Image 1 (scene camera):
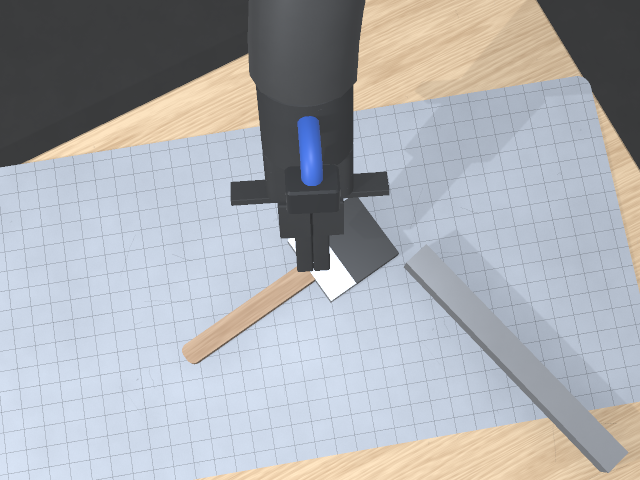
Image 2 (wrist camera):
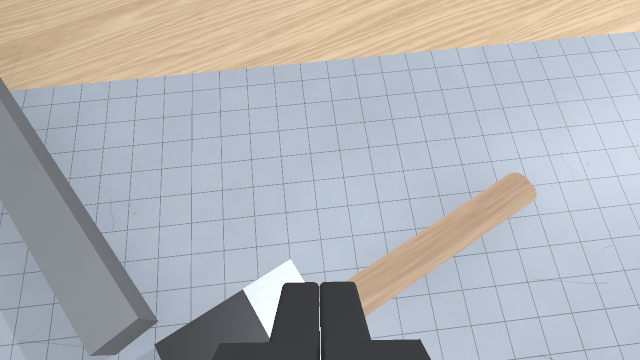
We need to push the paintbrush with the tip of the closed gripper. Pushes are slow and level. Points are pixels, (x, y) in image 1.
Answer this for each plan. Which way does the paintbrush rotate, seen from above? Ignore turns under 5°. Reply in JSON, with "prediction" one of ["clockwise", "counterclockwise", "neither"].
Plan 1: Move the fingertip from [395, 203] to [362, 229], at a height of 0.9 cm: {"prediction": "neither"}
